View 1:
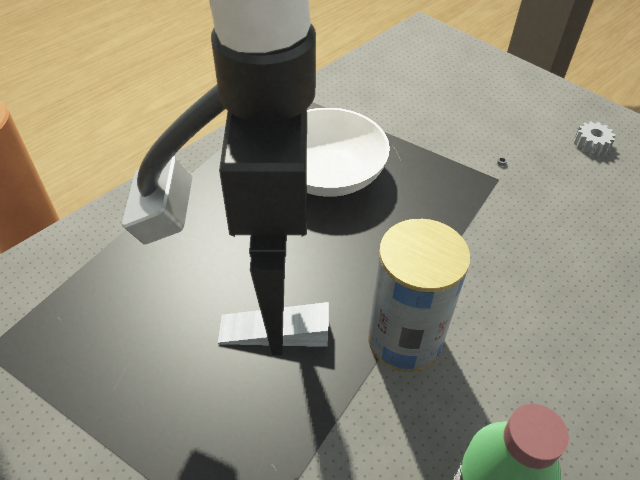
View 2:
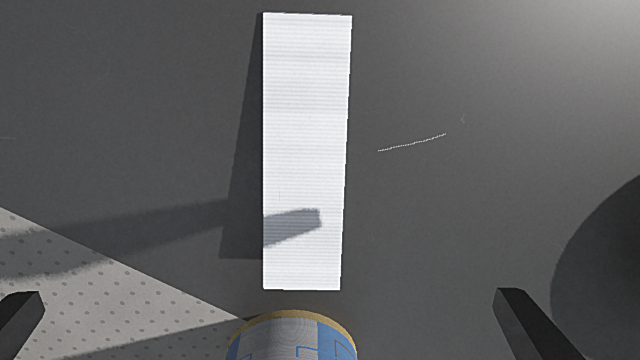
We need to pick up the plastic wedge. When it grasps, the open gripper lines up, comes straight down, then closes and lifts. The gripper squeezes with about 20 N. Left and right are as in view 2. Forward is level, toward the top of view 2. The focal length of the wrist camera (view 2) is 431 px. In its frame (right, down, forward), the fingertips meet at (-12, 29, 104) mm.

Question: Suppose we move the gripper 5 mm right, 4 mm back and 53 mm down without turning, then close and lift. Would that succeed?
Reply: No
